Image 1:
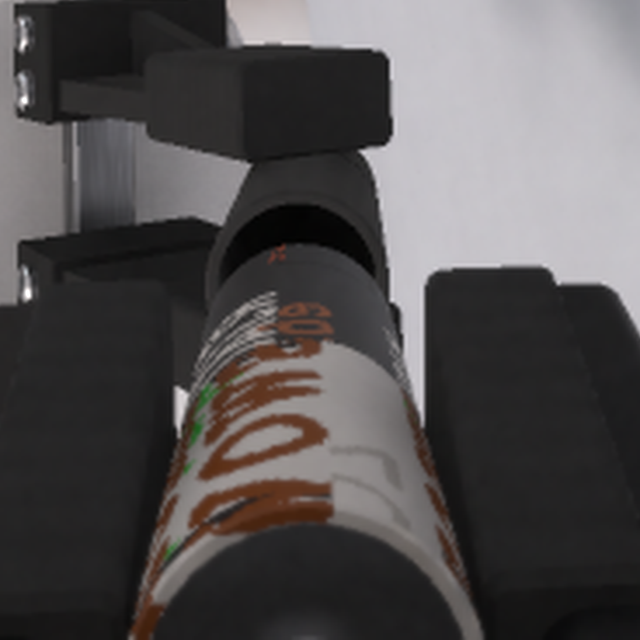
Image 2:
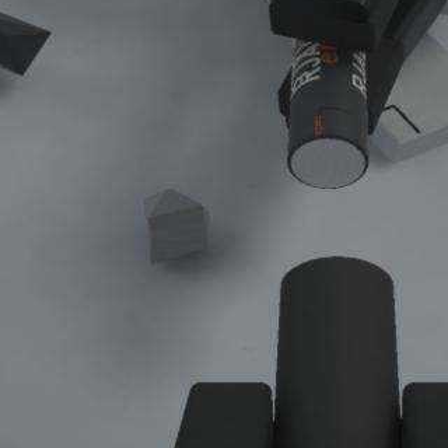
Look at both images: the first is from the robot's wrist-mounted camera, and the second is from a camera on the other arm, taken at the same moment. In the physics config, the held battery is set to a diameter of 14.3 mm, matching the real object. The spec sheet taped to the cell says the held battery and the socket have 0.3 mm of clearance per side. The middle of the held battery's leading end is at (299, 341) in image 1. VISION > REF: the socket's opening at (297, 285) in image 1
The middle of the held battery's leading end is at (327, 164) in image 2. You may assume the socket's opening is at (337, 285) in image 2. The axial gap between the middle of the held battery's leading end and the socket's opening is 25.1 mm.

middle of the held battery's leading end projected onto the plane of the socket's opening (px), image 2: (326, 289)
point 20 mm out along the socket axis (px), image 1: (288, 344)
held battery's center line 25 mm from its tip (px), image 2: (328, 68)
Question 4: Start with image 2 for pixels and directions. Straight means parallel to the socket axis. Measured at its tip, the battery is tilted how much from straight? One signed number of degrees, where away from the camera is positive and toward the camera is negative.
-2°
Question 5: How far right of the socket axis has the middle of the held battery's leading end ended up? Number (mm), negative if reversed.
-1.6
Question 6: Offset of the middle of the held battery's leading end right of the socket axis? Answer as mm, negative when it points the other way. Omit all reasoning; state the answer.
-1.6
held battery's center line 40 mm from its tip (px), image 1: (304, 583)
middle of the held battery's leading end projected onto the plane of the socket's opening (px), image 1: (308, 267)
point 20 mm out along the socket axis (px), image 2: (337, 183)
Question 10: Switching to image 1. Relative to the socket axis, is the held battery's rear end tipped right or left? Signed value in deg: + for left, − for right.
-2
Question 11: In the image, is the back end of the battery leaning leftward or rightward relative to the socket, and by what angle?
Rightward, 2°
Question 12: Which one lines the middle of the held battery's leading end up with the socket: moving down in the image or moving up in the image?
down
